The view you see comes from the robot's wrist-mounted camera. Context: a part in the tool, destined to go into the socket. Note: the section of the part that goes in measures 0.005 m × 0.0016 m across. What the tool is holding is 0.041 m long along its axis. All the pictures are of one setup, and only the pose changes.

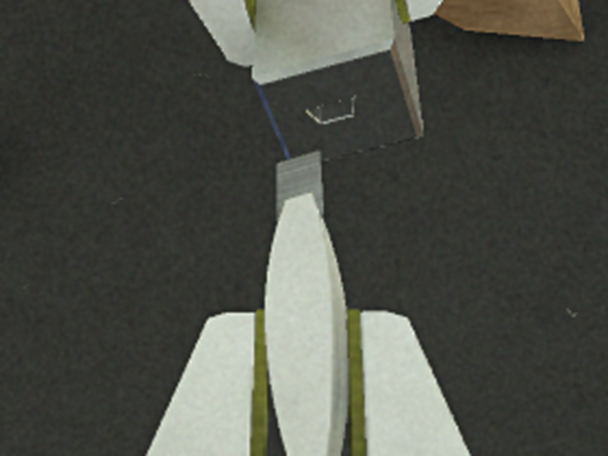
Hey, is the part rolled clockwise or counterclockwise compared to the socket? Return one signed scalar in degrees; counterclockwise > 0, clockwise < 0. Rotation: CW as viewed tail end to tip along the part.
2
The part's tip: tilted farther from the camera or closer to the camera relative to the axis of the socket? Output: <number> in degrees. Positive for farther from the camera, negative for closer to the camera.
1
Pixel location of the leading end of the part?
[300, 162]
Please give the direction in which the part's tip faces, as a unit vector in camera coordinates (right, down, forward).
[-0.04, -0.71, 0.70]

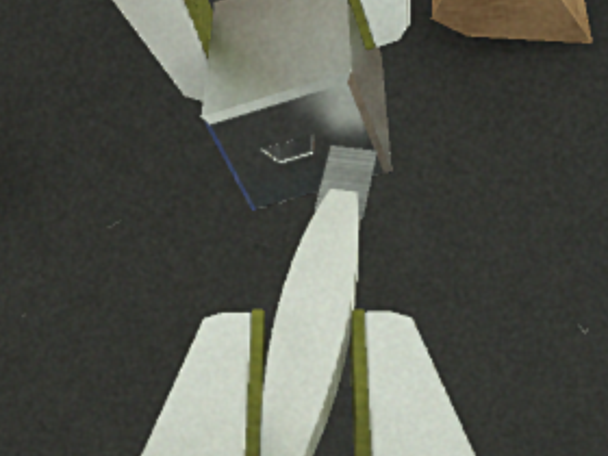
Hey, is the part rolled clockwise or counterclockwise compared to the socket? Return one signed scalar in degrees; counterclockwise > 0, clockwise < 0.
-20
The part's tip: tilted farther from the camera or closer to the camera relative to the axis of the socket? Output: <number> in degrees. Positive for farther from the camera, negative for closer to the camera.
-3
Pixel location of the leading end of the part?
[353, 153]
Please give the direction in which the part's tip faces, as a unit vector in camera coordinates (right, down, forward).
[0.17, -0.75, 0.64]

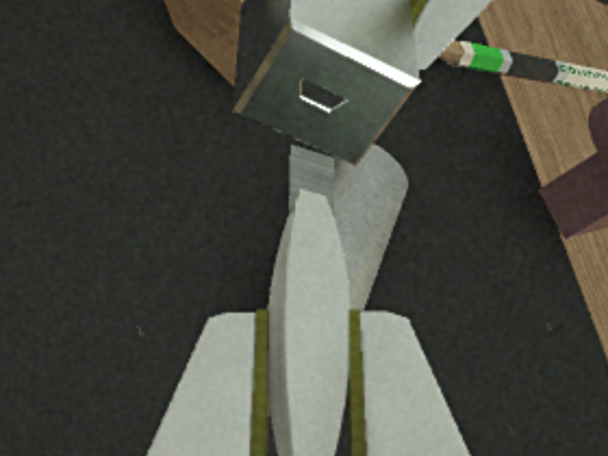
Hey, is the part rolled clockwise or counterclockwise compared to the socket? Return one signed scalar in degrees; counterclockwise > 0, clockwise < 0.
8
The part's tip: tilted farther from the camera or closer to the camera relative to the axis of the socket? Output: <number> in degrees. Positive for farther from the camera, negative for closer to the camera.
-2
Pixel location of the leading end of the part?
[309, 156]
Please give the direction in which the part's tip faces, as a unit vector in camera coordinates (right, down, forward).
[-0.01, -0.74, 0.67]

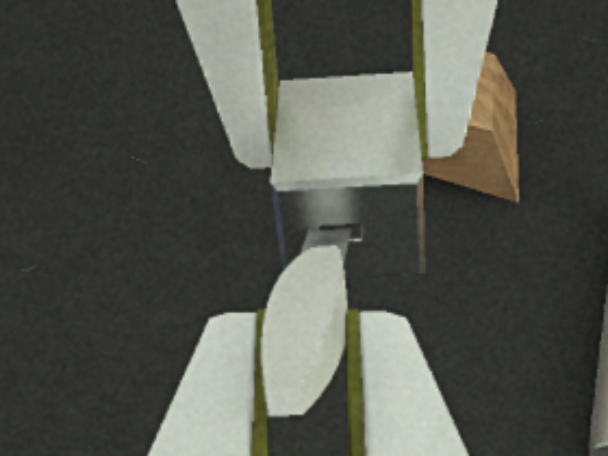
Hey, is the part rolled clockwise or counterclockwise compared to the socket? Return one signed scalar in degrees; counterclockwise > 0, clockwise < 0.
3
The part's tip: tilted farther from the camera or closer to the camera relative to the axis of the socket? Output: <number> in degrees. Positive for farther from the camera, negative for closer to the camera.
18
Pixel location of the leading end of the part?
[330, 236]
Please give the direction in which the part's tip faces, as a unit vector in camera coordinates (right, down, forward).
[0.09, -0.37, 0.93]

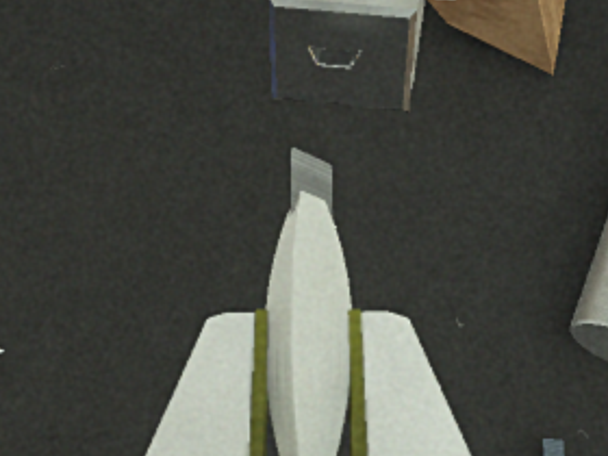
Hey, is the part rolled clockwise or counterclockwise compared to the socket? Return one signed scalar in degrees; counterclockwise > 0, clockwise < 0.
-30
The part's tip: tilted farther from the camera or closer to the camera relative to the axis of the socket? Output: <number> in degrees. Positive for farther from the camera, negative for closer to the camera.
3
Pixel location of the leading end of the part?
[307, 160]
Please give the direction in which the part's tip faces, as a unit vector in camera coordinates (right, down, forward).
[-0.01, -0.72, 0.69]

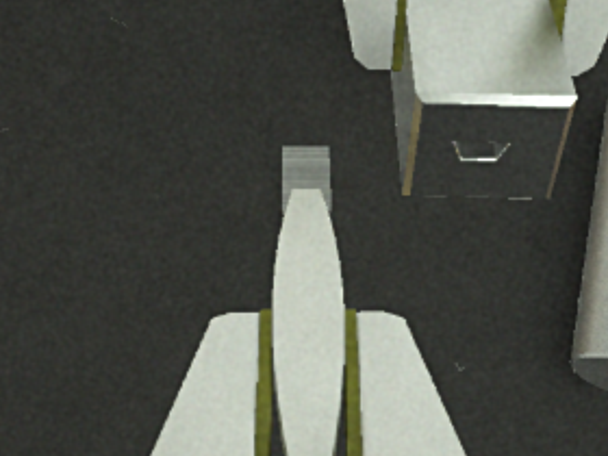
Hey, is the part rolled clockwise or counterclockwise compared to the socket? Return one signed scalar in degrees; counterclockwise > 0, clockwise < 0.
2
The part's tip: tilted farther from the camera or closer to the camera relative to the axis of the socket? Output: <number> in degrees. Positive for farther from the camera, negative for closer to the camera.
-2
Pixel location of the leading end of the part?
[305, 151]
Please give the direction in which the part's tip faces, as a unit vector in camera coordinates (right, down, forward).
[-0.02, -0.76, 0.65]

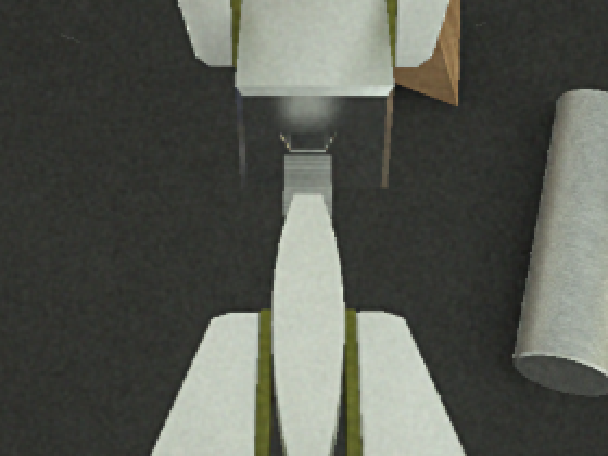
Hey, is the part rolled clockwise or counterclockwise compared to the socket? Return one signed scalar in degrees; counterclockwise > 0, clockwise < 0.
0
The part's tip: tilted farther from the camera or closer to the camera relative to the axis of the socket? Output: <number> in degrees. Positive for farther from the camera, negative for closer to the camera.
0
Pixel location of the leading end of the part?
[307, 160]
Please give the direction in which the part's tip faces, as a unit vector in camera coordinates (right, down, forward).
[-0.01, -0.72, 0.69]

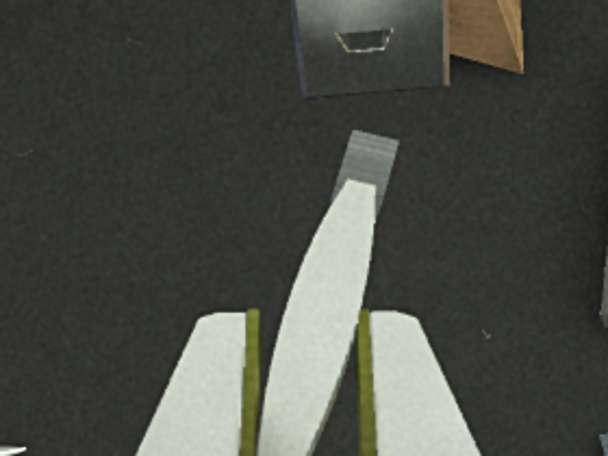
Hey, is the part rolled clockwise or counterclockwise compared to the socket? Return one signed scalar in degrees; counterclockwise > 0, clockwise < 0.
-12
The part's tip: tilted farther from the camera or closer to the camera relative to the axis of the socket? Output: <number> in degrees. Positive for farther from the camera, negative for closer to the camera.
-10
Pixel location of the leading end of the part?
[375, 140]
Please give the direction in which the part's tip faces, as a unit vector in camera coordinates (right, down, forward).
[0.24, -0.80, 0.55]
